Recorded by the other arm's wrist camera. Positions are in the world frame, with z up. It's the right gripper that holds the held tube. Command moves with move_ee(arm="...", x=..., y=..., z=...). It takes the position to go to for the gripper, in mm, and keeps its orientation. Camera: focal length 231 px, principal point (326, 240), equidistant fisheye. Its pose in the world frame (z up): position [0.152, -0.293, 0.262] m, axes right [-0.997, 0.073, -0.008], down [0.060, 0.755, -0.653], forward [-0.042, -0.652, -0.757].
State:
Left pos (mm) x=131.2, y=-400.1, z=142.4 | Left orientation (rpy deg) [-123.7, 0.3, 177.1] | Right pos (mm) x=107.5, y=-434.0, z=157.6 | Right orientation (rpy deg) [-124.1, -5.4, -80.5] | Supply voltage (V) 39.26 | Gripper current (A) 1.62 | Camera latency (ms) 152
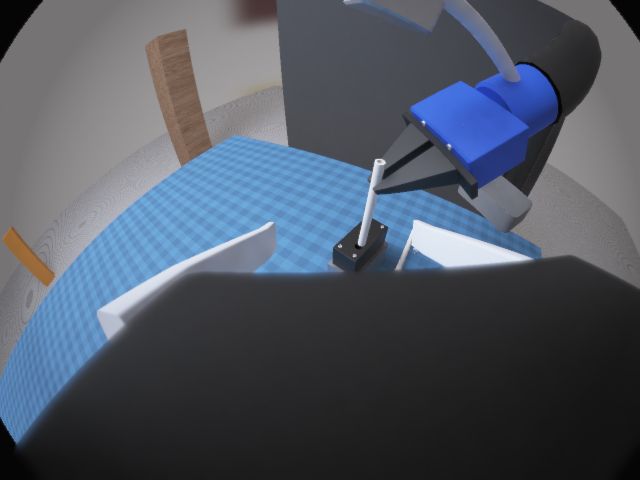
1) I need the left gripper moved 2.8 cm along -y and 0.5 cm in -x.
move_ee(arm="left", x=126.2, y=-428.1, z=142.4)
